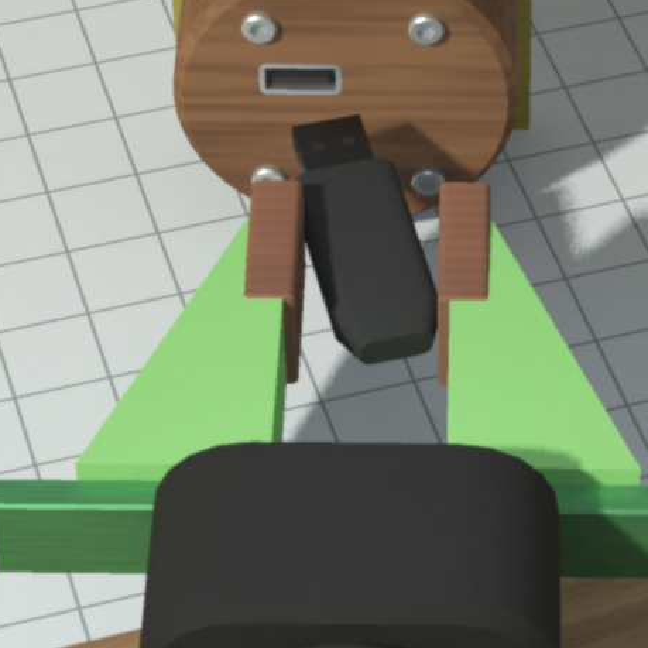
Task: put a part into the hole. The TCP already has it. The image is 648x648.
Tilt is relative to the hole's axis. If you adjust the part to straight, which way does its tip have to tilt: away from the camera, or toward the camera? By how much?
Away from the camera, 7 degrees

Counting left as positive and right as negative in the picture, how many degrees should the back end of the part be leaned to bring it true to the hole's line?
16°

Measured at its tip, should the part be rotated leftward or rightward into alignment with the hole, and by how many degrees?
Rightward, 16°

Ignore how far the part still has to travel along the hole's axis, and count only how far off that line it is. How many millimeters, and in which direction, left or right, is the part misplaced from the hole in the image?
4.9 mm, right

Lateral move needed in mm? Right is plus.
-4.9 mm

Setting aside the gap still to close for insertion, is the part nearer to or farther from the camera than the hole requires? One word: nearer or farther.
farther

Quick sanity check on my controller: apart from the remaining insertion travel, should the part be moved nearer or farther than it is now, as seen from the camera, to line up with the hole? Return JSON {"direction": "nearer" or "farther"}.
{"direction": "nearer"}

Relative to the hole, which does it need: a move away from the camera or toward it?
toward
